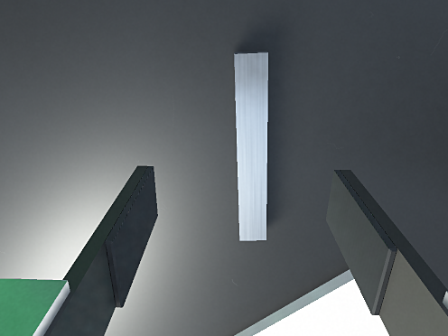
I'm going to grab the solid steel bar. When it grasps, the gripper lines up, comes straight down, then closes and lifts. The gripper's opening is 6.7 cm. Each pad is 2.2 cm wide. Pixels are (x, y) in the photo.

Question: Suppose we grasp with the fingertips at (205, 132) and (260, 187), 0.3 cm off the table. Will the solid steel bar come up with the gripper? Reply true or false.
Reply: false
